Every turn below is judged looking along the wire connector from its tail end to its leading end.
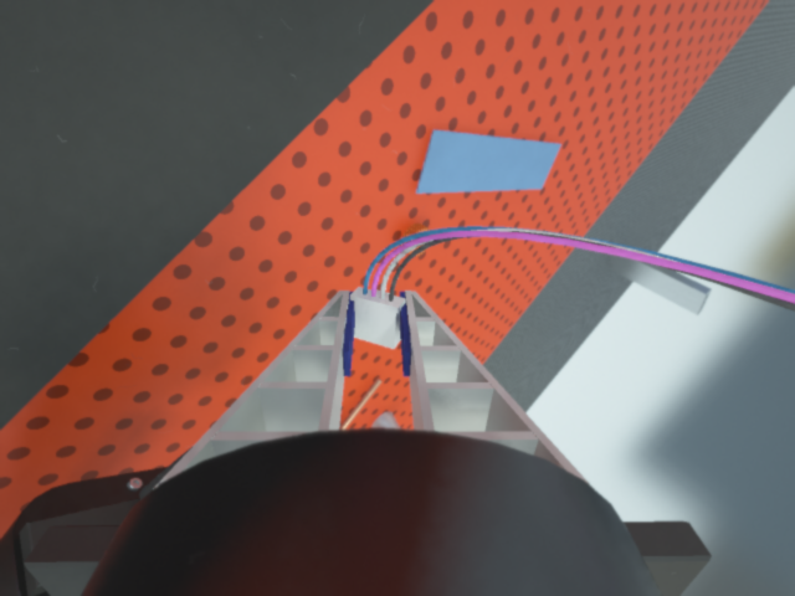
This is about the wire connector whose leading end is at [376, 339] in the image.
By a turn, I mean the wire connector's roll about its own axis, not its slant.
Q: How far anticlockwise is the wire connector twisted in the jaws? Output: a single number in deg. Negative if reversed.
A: -24.7
